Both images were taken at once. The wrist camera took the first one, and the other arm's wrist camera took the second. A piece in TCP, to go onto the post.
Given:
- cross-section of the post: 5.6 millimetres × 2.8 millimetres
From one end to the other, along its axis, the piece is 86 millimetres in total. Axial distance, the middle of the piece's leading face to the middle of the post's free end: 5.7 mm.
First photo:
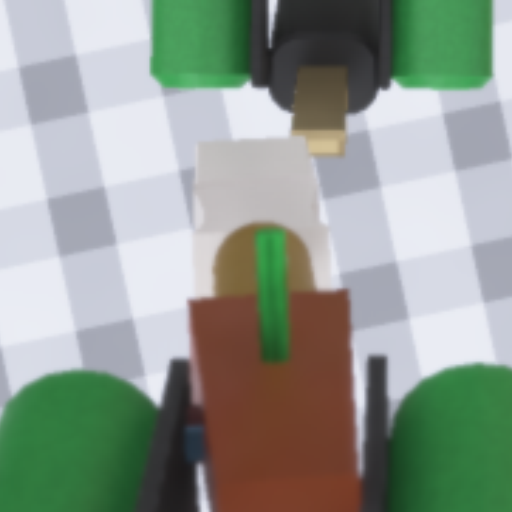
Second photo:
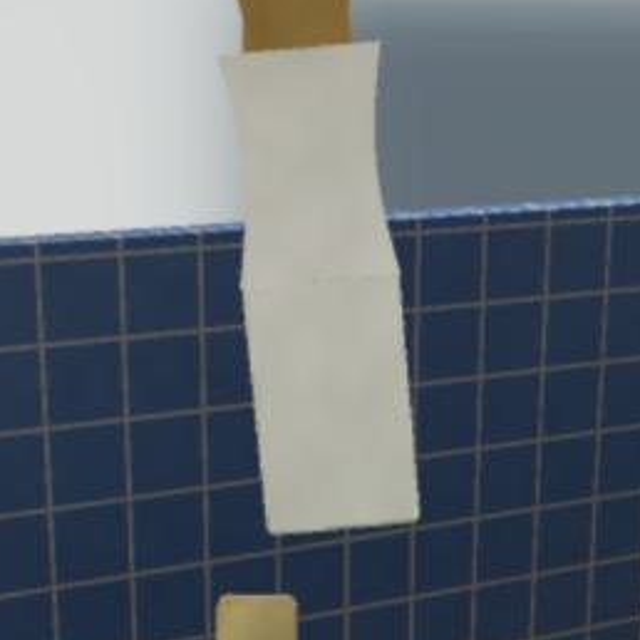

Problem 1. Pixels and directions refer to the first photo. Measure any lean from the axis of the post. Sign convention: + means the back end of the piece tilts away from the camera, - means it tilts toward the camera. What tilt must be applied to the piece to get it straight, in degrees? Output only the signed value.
+11

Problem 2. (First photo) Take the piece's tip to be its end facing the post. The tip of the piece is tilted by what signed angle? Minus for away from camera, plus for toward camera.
-11°

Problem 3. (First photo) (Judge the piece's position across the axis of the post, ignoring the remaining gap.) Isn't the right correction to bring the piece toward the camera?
Yes

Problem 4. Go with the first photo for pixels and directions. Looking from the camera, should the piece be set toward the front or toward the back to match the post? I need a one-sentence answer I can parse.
It should be set toward the front.

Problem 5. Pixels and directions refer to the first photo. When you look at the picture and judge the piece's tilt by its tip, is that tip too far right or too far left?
The tip is too far left.

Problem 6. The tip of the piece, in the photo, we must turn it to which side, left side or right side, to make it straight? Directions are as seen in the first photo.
right
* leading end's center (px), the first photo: (252, 178)
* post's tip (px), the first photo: (317, 146)
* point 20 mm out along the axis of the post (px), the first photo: (311, 227)
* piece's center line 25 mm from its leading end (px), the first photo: (259, 243)
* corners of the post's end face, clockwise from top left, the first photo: (292, 134), (343, 135), (343, 157), (292, 157)
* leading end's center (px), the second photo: (343, 518)
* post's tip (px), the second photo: (257, 595)
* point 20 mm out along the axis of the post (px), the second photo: (257, 322)
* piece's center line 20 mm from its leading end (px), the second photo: (317, 246)
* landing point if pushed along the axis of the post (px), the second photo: (343, 594)
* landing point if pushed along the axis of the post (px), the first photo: (256, 156)

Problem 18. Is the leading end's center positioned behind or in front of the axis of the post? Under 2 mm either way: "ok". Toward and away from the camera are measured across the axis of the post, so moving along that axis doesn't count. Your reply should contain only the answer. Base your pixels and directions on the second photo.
ok

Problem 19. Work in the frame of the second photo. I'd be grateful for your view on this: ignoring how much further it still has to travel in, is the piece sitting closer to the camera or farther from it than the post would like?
farther
